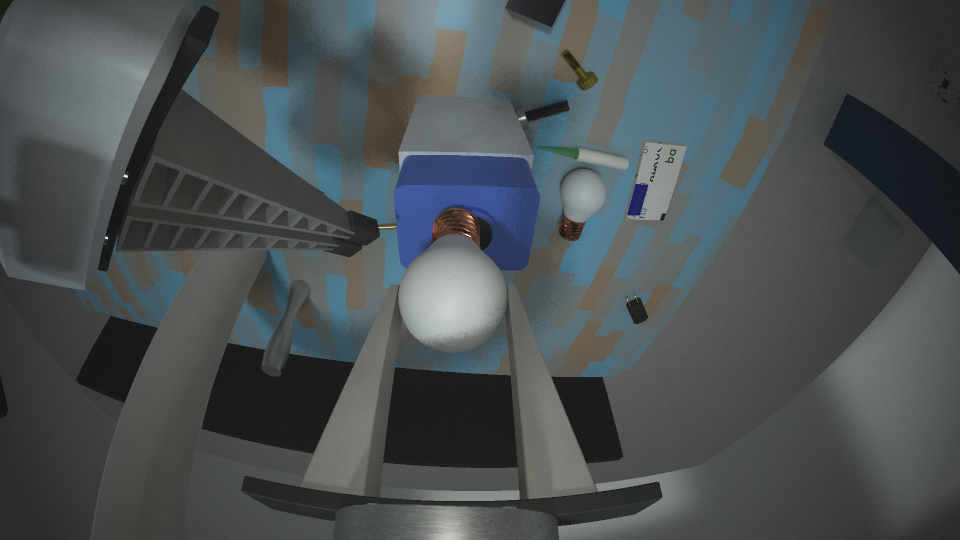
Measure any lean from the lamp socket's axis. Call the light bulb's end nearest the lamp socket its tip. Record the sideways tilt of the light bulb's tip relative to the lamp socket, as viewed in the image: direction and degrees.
Right, 2°

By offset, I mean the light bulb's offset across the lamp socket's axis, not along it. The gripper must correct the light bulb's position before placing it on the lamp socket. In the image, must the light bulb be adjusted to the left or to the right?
To the right

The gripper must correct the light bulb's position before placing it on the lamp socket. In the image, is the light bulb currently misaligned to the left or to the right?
To the left

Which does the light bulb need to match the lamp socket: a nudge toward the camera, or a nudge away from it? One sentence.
It needs a nudge away from the camera.

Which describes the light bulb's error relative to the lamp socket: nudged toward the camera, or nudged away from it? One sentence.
It's nudged toward the camera.

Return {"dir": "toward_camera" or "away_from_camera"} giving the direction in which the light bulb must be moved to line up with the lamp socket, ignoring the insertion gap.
{"dir": "away_from_camera"}
